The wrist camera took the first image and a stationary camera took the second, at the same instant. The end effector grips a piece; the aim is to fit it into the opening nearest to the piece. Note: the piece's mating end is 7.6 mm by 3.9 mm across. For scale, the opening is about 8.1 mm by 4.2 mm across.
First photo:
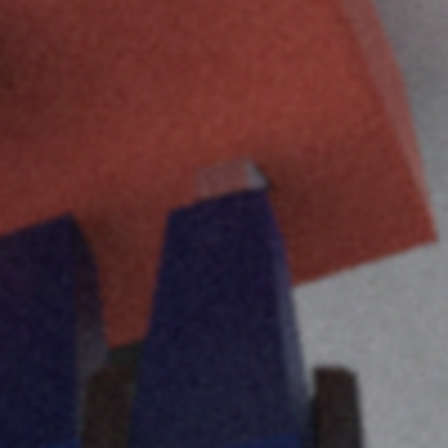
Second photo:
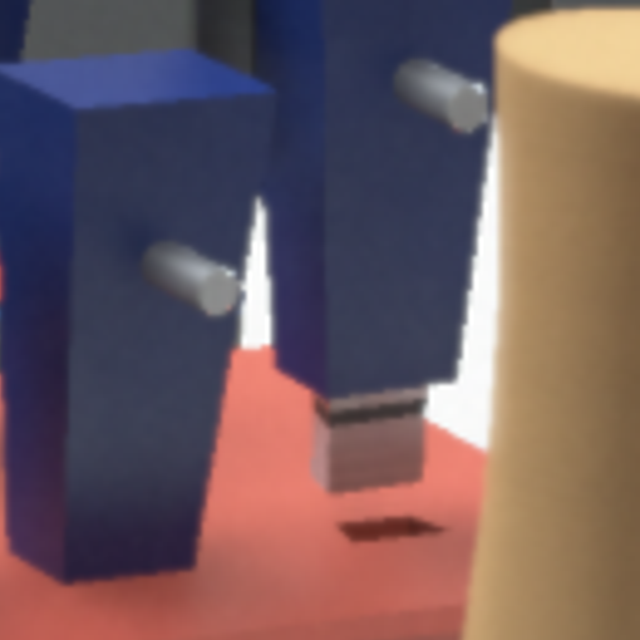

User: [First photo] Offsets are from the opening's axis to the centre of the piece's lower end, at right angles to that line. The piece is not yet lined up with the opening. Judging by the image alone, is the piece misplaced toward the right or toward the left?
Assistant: Toward the left
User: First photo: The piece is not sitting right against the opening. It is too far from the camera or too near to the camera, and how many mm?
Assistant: Too near to the camera, by 3.6 mm.
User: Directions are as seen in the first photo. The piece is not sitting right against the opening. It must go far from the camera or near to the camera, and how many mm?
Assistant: Far from the camera, by 3.6 mm.
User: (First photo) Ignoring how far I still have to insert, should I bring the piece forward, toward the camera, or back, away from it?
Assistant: I should bring it back.
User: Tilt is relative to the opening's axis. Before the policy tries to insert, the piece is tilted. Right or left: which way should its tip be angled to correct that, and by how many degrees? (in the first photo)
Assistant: Left, 2.8 degrees
